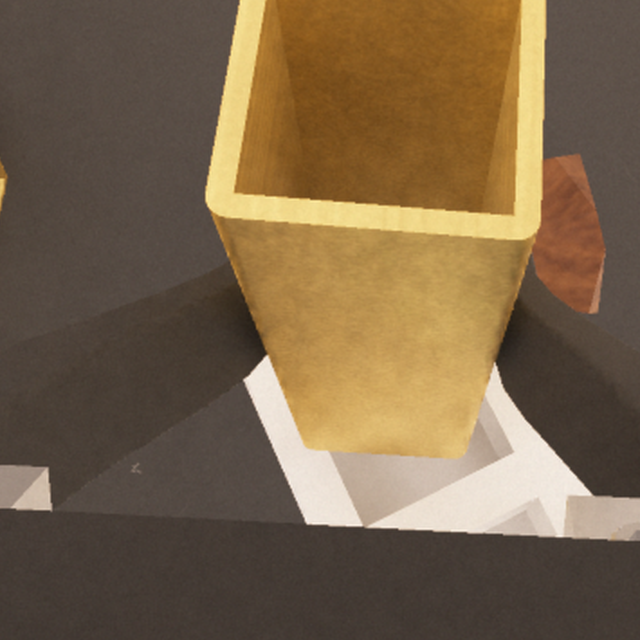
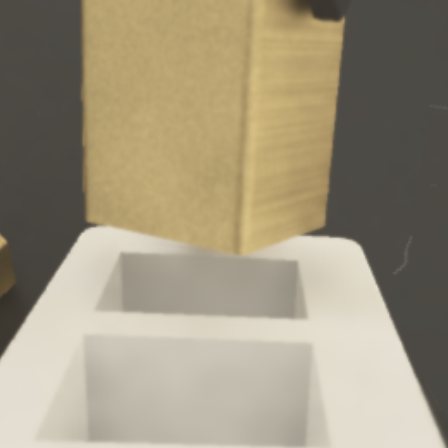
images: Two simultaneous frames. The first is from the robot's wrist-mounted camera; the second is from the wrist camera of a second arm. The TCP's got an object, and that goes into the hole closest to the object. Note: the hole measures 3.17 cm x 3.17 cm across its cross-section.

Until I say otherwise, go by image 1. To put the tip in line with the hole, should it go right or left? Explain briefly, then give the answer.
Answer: Tip at (390, 375), hole at (404, 415)
Gap along the axis ≈ 8.5 mm
Pushed straight in, it lands at (391, 386)
Its miss has a component of 13.9 px left
Scale that way ≈ 5.16 px/mm
Offset = 13.9 / 5.16 = 2.7 mm
=> Right
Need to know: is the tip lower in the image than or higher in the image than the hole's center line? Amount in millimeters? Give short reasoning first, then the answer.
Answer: Tip at (390, 375), hole at (404, 415)
Gap along the axis ≈ 8.5 mm
Pushed straight in, it lands at (391, 386)
Its miss has a component of 28.4 px up in the image
Scale that way ≈ 5.03 px/mm
Offset = 28.4 / 5.03 = 5.6 mm
=> Higher, 5.6 mm
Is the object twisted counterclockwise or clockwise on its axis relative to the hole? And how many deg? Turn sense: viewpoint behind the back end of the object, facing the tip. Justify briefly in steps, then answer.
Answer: Across its tip, its midline runs from (309, 369) to (470, 380)
Matched to the hole, that would run from (316, 409) to (462, 342)
So it's rolled about 30° clockwise
=> Clockwise, 30°
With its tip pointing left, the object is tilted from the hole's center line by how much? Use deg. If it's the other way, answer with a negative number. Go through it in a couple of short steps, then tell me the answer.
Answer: Tip at (390, 375)
50 mm back along its center line: (389, 266)
If it were straight, that would be at (383, 277)
The difference has a component of 5.4 px right
At about 7.35 px/mm, that's 5.4 / 7.35 = 0.7 mm
Its back end leans asin(0.7 / 50) = 1° that way, so its tip points left
=> 1
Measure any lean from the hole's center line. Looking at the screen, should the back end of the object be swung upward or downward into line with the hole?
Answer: downward
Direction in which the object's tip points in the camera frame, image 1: [-0.09, 0.38, 0.92]
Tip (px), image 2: (209, 222)
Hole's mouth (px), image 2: (206, 283)
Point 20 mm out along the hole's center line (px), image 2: (208, 158)
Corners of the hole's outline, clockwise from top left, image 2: (120, 251), (298, 260), (308, 319), (93, 311)
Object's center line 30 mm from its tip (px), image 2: (218, 25)
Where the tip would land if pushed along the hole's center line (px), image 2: (209, 271)
